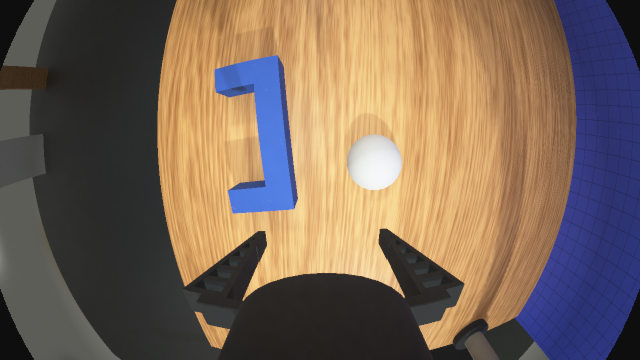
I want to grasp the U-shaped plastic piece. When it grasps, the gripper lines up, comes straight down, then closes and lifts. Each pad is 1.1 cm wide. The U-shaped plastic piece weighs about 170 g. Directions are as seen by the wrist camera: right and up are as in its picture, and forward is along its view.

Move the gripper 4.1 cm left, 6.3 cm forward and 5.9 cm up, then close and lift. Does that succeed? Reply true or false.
true

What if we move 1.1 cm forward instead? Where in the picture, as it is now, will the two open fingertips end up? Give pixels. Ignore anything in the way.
[270, 234] and [374, 232]

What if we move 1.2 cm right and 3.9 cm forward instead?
[290, 226] and [379, 223]

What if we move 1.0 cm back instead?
[262, 242] and [383, 240]

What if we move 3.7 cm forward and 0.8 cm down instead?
[277, 235] and [366, 233]

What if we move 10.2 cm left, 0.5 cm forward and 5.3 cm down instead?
[168, 282] and [240, 296]

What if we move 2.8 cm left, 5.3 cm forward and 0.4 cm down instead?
[251, 225] and [332, 225]

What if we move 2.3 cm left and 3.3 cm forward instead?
[249, 226] and [340, 226]

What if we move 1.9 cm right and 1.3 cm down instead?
[295, 257] and [403, 252]
